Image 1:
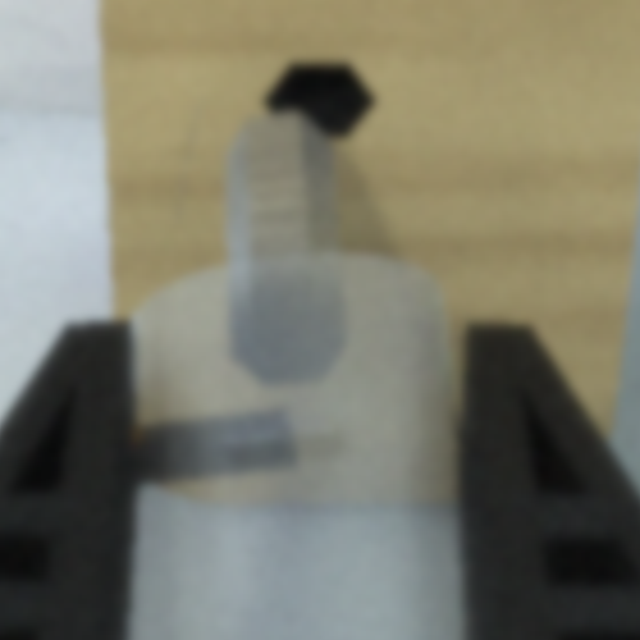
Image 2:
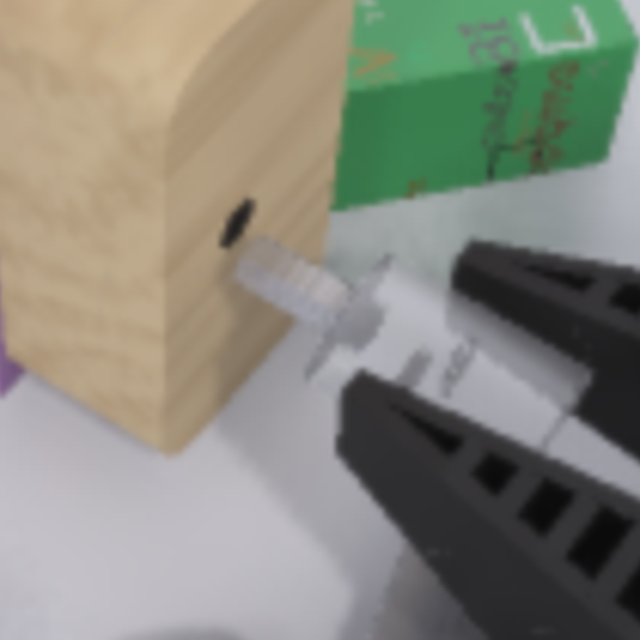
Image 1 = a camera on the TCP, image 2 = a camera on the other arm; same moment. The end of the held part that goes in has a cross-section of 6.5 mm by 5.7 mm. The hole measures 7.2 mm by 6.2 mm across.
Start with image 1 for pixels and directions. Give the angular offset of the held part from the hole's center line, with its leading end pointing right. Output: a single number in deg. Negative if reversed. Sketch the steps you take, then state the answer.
Leading end at (278, 146)
30 mm back along its center line: (300, 568)
If it were straight, that would be at (282, 548)
The difference has a component of 17.1 px right
At about 19.87 px/mm, that's 17.1 / 19.87 = 0.9 mm
Its rear end leans asin(0.9 / 30) = 2° that way, so its leading end points left
Final answer: -2
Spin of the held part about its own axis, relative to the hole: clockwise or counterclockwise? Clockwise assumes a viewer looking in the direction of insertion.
Counterclockwise
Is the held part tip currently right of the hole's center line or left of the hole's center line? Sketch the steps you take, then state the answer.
Leading end at (278, 146), hole at (319, 101)
Gap along the axis ≈ 3.3 mm
Pushed straight in, it lands at (278, 110)
Its miss has a component of 41.6 px left
Scale that way ≈ 16.16 px/mm
Offset = 41.6 / 16.16 = 2.6 mm
Final answer: Left
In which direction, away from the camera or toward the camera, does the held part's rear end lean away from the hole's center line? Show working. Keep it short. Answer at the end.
Leading end at (278, 146)
30 mm back along its center line: (300, 568)
If it were straight, that would be at (282, 548)
The difference has a component of 21.0 px away from the camera
At about 13.17 px/mm, that's 21.0 / 13.17 = 1.6 mm
Its rear end leans asin(1.6 / 30) = 3° that way, so its leading end points toward the camera
Final answer: Away
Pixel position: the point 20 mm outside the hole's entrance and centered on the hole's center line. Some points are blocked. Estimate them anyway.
(327, 341)
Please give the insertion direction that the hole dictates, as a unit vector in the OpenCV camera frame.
[-0.02, -0.54, 0.84]
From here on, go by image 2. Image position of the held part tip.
(248, 256)
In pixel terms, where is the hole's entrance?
(237, 223)
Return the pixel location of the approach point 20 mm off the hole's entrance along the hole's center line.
(391, 312)
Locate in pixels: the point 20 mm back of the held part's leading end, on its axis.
(405, 349)
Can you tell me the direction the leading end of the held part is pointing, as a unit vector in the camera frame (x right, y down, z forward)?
[-0.83, -0.50, 0.22]
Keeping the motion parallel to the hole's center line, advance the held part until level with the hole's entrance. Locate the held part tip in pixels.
(223, 242)
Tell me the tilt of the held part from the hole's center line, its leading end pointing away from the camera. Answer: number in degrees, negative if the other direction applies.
-3
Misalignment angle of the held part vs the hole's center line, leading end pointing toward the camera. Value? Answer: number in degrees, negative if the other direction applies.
3
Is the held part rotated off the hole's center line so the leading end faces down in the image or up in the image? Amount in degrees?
0 deg
